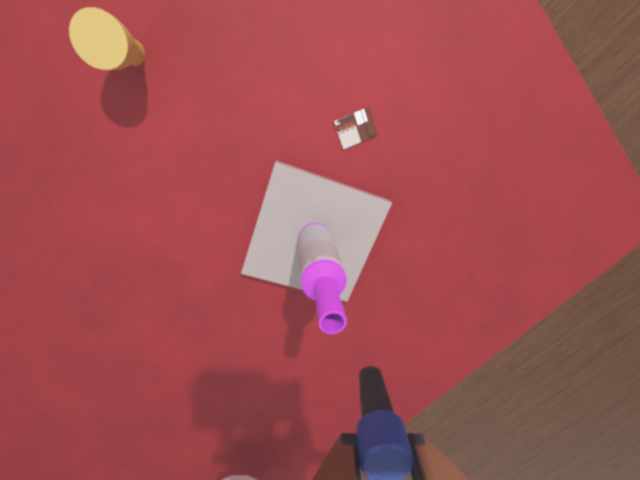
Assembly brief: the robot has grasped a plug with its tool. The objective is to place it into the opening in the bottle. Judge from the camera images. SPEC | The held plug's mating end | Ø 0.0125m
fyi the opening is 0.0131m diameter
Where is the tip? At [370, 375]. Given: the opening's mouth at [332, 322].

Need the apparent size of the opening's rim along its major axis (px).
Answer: 23 px

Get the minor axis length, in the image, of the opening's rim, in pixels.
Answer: 19 px

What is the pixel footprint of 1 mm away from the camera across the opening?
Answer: 1.4

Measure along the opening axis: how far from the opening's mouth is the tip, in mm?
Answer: 42 mm

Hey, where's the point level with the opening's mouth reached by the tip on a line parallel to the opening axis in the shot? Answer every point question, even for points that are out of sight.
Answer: [351, 316]

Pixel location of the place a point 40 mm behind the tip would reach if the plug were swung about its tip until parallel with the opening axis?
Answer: [399, 470]

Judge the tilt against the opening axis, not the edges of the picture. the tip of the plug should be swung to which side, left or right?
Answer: left

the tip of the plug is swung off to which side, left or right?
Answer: right

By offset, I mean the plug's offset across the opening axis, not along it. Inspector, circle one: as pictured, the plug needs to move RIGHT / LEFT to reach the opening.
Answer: Left

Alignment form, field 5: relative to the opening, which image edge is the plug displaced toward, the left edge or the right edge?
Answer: Right edge

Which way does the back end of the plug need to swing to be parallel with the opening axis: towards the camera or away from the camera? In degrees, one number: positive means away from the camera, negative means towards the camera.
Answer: 5

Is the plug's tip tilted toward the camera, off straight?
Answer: No.

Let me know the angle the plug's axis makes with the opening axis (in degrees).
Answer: 7 deg
